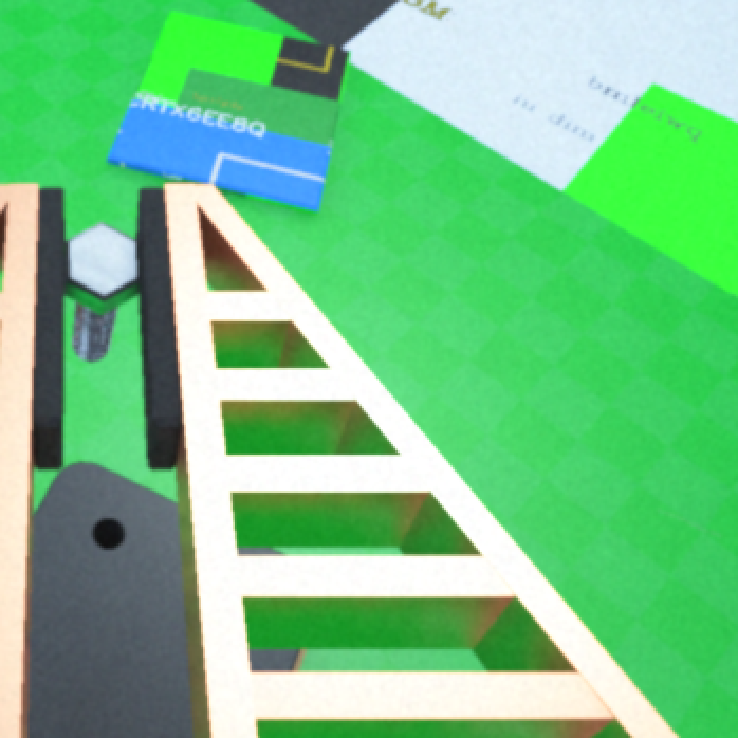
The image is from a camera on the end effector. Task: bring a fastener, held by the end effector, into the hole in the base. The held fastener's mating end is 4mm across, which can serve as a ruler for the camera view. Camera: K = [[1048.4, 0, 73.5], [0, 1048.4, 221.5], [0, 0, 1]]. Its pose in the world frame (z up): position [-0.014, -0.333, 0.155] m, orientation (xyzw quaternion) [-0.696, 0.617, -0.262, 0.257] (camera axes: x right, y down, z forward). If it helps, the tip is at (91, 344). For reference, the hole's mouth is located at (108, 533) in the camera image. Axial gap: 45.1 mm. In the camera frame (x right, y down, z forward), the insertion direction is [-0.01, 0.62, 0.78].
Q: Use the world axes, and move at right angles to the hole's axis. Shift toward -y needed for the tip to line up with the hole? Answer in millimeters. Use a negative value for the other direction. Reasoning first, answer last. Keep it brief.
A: Move to the right ≈ 3.3 mm, along [0.03, -1.00, 0.04]
Move away from the viewer ≈ -1.7 mm, along [1.00, 0.04, 0.08]
y: 3.3 × -1.0 + -1.7 × 0.04 = -3.4 mm
Answer: 3.4
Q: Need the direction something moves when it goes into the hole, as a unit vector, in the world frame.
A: [0.08, -0.03, -1.00]
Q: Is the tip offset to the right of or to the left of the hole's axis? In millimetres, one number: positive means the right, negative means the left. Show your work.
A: Tip at (91, 344), hole at (108, 533)
Gap along the axis ≈ 45.1 mm
Pushed straight in, it lands at (84, 519)
Its miss has a component of 24.5 px to the left
Scale that way ≈ 7.38 px/mm
Offset = 24.5 / 7.38 = 3.3 mm
Answer: -3.3
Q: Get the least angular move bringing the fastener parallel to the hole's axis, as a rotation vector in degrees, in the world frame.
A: [-3, 14, -1]
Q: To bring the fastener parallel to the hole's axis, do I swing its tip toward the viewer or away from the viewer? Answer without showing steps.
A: toward
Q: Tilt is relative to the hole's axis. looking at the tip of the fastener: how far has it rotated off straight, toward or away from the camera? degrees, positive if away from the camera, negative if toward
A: +14°
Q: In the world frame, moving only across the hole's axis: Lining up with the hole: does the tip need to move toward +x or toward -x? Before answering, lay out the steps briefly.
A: Move to the right ≈ 3.3 mm, along [0.03, -1.00, 0.04]
Move away from the viewer ≈ -1.7 mm, along [1.00, 0.04, 0.08]
x: 3.3 × 0.03 + -1.7 × 1.0 = -1.6 mm
Answer: -x
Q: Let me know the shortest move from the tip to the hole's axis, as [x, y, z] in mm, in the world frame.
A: [-1.6, -3.4, 0.0]
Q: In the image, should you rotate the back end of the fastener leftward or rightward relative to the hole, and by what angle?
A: Leftward, 2°
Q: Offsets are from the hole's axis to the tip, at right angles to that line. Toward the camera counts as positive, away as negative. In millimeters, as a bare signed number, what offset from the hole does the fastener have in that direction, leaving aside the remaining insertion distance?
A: -1.7
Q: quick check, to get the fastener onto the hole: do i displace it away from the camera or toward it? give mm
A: toward the camera, 1.7 mm
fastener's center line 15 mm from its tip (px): (98, 292)
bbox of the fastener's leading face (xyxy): [71, 326, 110, 363]
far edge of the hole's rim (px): (109, 517)
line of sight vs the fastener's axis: 18°
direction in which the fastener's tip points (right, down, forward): [-0.03, 0.42, 0.91]
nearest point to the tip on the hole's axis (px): (122, 360)
